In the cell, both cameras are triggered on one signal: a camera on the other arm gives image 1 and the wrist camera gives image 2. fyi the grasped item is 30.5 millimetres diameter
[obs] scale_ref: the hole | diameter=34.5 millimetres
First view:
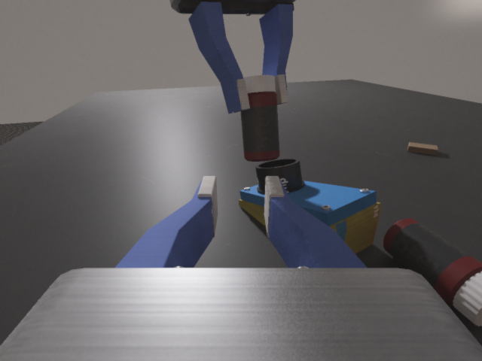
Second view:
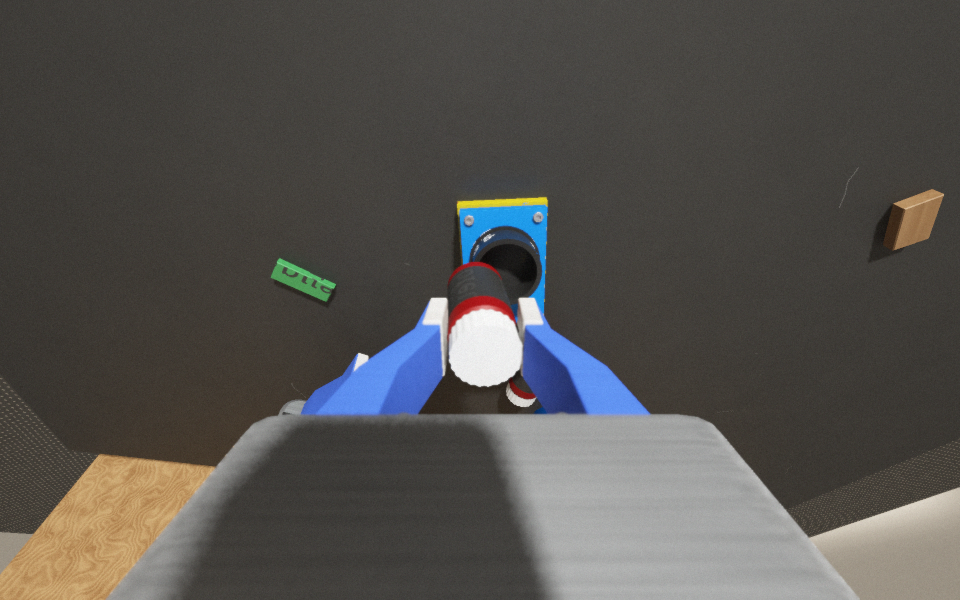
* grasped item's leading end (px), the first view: (262, 159)
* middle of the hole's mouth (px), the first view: (277, 163)
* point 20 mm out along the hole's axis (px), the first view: (274, 141)
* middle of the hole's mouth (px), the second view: (506, 273)
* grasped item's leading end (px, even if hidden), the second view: (475, 286)
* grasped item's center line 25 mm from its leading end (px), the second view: (478, 307)
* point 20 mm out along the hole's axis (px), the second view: (509, 286)
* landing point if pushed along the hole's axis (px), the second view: (475, 281)
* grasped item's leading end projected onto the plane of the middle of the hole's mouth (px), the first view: (263, 168)
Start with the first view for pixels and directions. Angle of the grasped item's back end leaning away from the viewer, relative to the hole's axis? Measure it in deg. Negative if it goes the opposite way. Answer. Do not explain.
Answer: 0.8
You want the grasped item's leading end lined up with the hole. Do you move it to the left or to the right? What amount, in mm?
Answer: 13 mm right
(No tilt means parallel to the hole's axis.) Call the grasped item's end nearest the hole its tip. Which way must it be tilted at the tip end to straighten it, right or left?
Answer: right
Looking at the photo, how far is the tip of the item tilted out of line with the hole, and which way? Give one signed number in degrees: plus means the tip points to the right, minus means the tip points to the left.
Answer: -5.0°
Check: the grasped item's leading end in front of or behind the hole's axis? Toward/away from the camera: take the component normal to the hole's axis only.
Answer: in front
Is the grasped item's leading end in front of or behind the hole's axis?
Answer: in front
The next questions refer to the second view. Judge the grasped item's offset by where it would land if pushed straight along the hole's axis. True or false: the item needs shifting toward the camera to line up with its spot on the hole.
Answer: True
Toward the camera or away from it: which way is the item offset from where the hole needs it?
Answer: Away
